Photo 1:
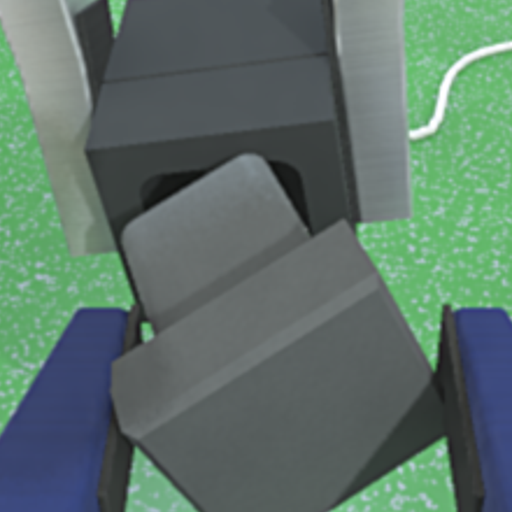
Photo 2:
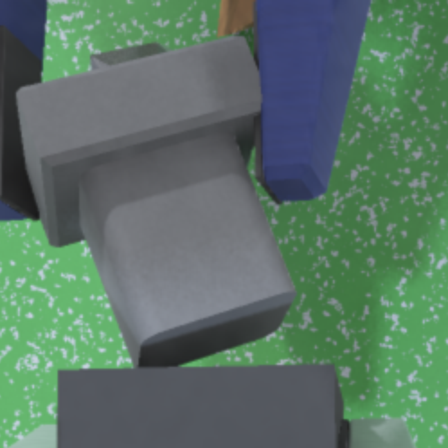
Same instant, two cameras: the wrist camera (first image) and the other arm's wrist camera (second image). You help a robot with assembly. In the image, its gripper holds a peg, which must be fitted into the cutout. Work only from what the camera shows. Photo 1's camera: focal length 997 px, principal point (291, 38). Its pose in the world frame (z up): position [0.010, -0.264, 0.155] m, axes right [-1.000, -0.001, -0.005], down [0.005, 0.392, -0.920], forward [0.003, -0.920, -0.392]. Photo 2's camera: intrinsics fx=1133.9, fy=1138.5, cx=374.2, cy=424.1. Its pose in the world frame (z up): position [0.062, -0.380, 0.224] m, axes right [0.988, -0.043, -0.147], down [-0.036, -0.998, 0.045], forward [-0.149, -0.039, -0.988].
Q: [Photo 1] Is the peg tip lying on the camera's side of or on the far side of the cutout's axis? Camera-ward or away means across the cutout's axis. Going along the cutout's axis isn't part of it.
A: Camera's side
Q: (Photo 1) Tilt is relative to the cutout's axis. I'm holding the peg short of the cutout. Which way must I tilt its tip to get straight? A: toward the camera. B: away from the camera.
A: A
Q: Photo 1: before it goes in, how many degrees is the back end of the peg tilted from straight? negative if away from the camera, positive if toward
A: +5°
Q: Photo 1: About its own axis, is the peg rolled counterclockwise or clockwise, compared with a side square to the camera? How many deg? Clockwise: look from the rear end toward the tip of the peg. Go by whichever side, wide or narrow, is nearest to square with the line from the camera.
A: Counterclockwise, 7°
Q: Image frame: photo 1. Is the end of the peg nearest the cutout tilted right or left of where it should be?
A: left
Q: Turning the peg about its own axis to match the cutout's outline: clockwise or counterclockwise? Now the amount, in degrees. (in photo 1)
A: Clockwise, 15°
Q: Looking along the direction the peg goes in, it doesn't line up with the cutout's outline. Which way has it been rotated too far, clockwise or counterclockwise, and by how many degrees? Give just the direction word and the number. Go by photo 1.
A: counterclockwise 15
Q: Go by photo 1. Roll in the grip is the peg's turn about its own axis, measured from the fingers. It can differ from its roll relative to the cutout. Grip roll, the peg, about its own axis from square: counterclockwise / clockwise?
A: Counterclockwise
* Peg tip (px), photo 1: (219, 240)
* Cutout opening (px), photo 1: (230, 229)
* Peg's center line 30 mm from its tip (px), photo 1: (302, 415)
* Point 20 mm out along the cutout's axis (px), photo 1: (222, 343)
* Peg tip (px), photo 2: (214, 335)
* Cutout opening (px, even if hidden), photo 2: (215, 387)
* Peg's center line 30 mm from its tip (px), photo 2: (134, 129)
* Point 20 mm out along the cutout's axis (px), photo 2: (215, 240)
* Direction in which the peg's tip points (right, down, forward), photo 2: [0.37, 0.92, -0.11]
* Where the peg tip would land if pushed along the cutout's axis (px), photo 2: (214, 382)
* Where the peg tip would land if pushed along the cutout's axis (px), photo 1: (222, 208)
